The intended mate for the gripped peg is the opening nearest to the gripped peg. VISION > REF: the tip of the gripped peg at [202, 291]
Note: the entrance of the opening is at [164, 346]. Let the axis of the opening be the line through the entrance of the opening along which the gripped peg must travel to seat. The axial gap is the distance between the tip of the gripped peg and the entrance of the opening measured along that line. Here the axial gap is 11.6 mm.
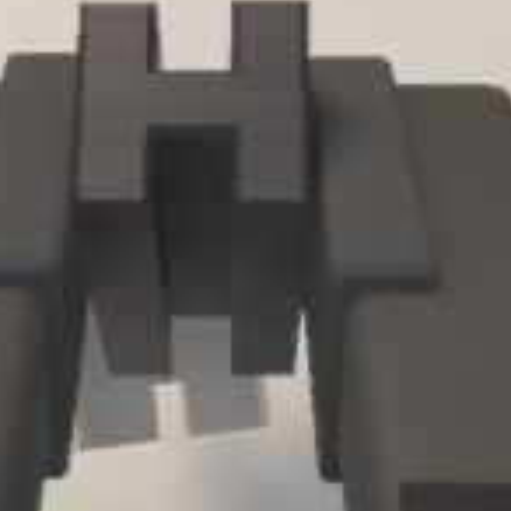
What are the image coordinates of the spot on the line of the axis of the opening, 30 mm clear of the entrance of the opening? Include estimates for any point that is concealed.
[144, 192]
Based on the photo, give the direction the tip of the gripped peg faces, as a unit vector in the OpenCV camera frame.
[0.02, 0.40, 0.92]
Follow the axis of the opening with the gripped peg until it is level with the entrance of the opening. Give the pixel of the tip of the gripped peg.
[205, 342]
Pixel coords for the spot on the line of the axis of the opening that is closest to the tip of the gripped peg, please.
[157, 295]
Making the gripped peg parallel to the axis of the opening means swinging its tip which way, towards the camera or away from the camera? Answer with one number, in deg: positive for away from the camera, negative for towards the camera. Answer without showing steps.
0
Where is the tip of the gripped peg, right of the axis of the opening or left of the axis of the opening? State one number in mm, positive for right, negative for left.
3.3
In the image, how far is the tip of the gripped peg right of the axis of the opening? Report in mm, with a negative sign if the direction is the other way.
3.3
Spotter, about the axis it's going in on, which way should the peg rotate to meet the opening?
Counterclockwise
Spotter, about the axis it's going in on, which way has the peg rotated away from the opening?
Clockwise
